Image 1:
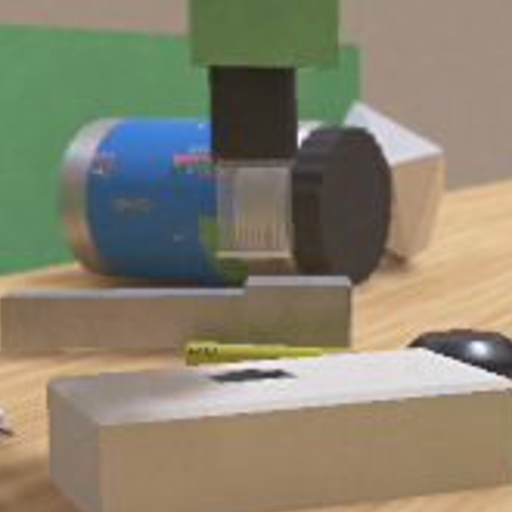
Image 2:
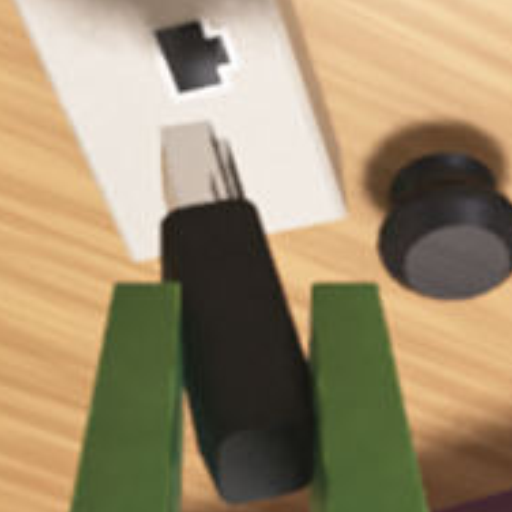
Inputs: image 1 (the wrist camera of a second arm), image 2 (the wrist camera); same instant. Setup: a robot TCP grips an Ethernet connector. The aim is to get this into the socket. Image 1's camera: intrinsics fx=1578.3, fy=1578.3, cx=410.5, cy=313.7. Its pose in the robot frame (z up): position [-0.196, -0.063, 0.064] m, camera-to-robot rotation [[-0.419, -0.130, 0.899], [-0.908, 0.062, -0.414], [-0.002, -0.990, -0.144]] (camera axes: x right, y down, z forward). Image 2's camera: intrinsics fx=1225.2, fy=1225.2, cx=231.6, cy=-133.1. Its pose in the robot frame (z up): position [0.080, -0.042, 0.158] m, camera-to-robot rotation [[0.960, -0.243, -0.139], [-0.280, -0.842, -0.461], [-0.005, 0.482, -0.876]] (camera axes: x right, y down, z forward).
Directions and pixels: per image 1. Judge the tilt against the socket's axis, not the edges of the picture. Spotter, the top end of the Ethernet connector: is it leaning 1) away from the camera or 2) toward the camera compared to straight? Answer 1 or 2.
1
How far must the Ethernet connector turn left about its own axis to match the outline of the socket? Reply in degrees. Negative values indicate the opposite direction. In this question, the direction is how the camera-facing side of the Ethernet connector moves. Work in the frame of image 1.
-16
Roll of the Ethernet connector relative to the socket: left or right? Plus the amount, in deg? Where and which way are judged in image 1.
Left, 16°
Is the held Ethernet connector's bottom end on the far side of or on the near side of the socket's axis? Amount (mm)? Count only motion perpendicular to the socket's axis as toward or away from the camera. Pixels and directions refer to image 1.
0 mm
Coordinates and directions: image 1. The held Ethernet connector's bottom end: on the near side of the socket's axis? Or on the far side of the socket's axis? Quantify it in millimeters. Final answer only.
0 mm
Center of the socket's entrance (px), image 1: (252, 376)
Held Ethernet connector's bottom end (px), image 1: (255, 254)
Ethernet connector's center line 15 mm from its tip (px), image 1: (253, 162)
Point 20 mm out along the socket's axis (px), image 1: (250, 253)
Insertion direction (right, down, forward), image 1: [0.00, 0.99, 0.14]
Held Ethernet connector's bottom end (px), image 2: (185, 156)
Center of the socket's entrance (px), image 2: (188, 57)
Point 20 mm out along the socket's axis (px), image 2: (183, 153)
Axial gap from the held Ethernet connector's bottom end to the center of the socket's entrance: 20 mm
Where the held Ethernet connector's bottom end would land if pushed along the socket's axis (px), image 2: (190, 62)
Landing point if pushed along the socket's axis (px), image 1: (257, 375)
